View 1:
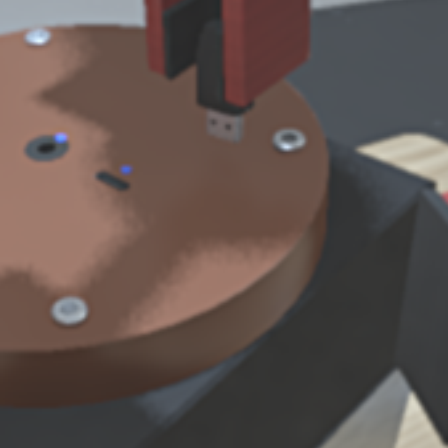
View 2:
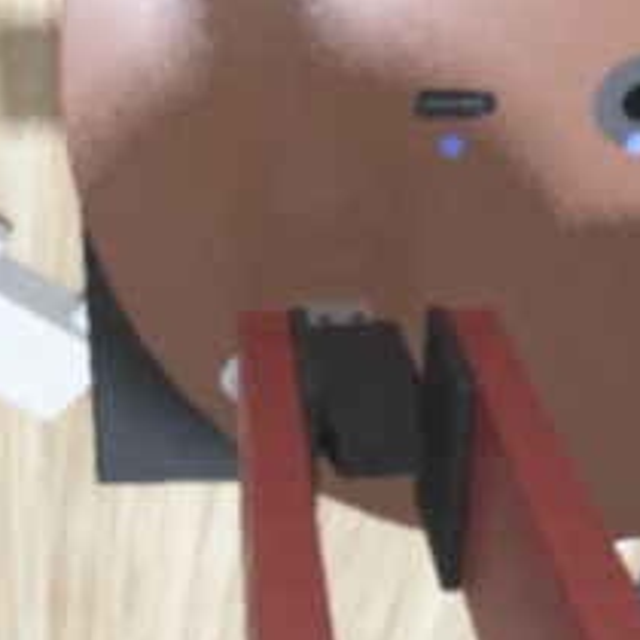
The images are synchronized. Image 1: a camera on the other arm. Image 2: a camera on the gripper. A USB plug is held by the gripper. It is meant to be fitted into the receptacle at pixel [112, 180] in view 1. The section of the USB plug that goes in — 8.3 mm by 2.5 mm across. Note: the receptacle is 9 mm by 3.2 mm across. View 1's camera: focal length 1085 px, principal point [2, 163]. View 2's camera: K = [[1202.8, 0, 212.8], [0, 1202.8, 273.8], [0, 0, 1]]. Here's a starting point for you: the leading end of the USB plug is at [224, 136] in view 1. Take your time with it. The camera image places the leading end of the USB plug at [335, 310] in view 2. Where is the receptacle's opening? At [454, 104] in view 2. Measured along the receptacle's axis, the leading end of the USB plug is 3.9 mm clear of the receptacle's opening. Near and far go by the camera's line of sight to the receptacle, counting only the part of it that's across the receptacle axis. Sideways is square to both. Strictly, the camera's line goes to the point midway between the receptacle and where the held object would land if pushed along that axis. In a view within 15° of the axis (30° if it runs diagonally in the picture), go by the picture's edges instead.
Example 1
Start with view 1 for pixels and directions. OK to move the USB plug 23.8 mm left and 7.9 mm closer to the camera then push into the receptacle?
Not yet. Swing the USB plug's back end 2 degrees left and 9 degrees closer to the camera, pivoting on its tip. Then make that move, and push it straight in.

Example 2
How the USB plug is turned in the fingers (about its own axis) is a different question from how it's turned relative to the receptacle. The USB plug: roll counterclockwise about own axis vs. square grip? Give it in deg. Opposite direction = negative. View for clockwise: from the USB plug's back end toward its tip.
0
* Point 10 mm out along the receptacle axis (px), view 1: [108, 142]
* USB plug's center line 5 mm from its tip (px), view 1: [224, 115]
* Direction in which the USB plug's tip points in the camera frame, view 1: [0.09, 0.88, 0.46]
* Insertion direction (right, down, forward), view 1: [0.14, 0.80, 0.58]
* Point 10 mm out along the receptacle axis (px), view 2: [473, 132]
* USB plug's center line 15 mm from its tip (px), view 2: [361, 393]
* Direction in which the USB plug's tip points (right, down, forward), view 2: [-0.08, -0.52, 0.85]
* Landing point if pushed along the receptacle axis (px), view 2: [332, 295]
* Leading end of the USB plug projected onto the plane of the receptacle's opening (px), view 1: [224, 151]
